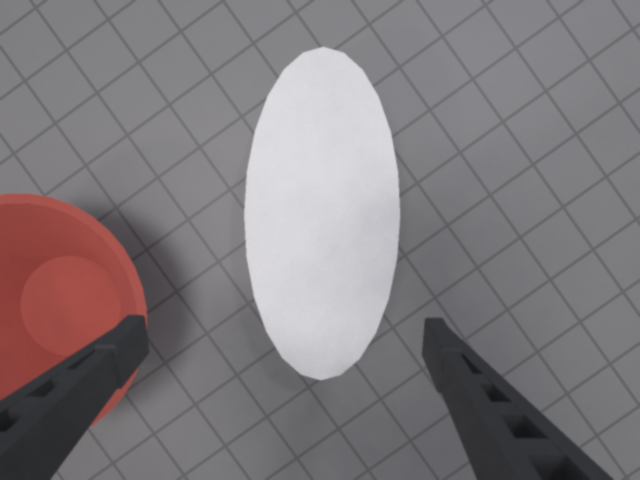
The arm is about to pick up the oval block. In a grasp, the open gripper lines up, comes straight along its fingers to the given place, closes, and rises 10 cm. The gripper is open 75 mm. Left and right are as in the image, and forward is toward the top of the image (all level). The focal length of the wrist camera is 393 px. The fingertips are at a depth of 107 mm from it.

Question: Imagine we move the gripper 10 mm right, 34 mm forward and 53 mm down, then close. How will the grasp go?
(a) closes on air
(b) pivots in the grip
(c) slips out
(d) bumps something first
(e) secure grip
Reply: e

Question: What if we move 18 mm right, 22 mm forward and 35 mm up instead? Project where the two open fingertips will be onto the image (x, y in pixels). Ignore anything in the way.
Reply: [158, 261] and [572, 265]

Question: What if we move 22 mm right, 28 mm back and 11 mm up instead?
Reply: [219, 456] and [523, 460]

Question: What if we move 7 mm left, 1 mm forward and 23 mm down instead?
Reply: [159, 311] and [384, 313]

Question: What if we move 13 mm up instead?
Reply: [124, 347] and [436, 351]

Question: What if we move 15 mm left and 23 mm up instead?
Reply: [29, 361] and [379, 365]

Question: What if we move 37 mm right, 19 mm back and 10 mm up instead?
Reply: [277, 421] and [580, 424]
